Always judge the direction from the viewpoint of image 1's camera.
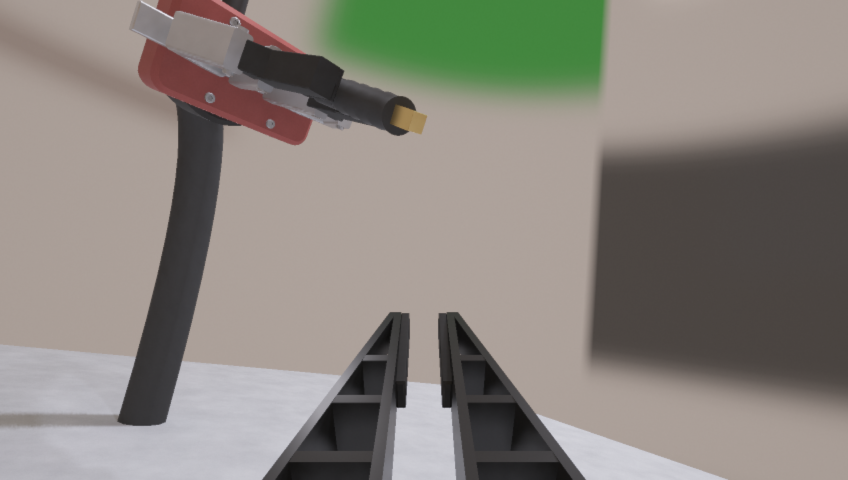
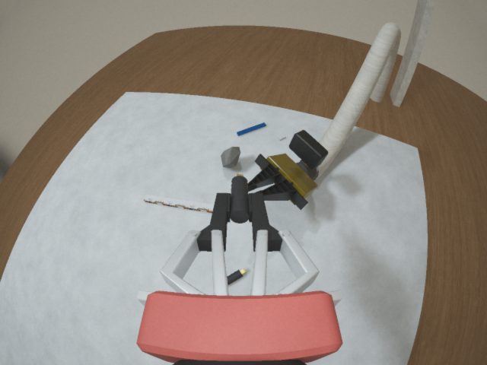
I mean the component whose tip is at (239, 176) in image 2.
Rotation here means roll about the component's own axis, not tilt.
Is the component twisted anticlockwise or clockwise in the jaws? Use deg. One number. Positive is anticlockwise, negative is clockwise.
10
